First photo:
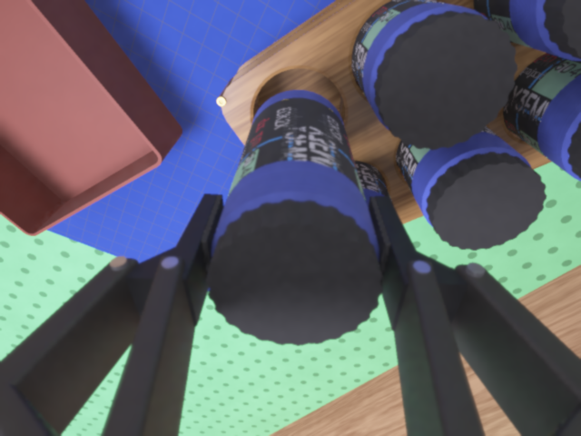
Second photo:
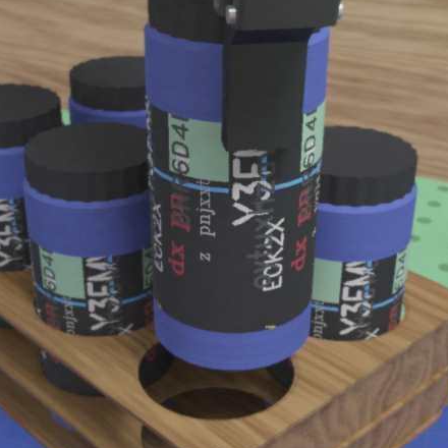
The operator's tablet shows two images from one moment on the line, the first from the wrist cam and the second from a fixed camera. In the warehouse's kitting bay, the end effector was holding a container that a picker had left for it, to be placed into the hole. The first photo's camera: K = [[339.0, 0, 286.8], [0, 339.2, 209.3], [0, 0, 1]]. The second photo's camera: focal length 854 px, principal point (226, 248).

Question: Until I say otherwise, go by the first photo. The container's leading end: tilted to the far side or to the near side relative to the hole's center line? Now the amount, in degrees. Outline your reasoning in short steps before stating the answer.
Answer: Leading end at (297, 136)
50 mm back along its center line: (296, 175)
If it were straight, that would be at (296, 175)
The difference has a component of 0.3 px to the near side
At about 1.77 px/mm, that's 0.3 / 1.77 = 0.2 mm
Its back end leans asin(0.2 / 50) = 0° that way
So: 0°

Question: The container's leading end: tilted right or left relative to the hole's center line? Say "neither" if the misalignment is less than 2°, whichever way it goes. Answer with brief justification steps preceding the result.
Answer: Leading end at (297, 136)
50 mm back along its center line: (296, 175)
If it were straight, that would be at (296, 175)
The difference has a component of 0.3 px left
At about 2.01 px/mm, that's 0.3 / 2.01 = 0.1 mm
Its back end leans asin(0.1 / 50) = 0° that way
So: neither

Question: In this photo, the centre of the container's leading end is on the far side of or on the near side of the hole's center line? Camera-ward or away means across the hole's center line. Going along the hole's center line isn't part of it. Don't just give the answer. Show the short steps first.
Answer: The first photo: leading end at (297, 136), hole at (298, 117)
The second photo: leading end at (232, 327), hole at (216, 367)
Let g be the gap along the axis, d the offset away from the first photo's camera, and s the offset to the right in the first photo
s ≈ -0.7 mm
In the first photo it looks 11.4 mm out along the axis: 0.33 g + 0.94 d = 11.4
In the second photo it looks 14.7 mm out along the axis: 0.8 g + 0.13 d + 0.58 s = 14.7
Solving: g = 17.9 mm, d = 5.8 mm
So: far side

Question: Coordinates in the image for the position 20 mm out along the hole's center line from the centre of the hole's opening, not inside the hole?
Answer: (298, 128)

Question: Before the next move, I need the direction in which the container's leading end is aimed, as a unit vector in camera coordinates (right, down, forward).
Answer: [0.03, -0.57, 0.82]

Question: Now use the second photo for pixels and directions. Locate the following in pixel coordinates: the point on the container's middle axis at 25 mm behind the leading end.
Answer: (233, 269)

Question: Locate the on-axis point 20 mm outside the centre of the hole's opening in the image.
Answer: (216, 323)

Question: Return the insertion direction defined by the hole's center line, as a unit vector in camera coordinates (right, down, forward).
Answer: [-0.01, 0.88, 0.48]

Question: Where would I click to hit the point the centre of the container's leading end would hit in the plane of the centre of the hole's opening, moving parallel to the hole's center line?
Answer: (231, 366)

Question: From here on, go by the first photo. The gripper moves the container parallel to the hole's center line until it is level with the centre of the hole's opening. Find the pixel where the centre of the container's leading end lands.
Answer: (297, 126)

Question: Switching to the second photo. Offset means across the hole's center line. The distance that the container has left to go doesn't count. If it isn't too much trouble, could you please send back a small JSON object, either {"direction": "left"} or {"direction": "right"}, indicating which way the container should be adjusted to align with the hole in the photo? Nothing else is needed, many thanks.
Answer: {"direction": "left"}

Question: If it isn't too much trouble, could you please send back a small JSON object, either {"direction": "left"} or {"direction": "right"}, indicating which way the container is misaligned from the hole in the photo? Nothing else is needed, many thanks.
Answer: {"direction": "right"}
